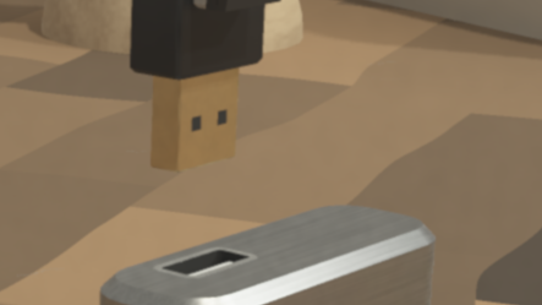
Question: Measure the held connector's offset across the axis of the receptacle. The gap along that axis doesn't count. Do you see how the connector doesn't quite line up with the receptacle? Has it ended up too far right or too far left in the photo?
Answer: It's ended up too far left.
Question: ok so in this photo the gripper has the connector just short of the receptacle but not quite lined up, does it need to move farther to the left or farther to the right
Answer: farther to the right
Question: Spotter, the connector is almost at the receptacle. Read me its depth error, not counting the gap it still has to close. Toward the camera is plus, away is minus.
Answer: +2.8 mm
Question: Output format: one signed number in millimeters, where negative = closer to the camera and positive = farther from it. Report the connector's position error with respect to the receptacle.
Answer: -2.8
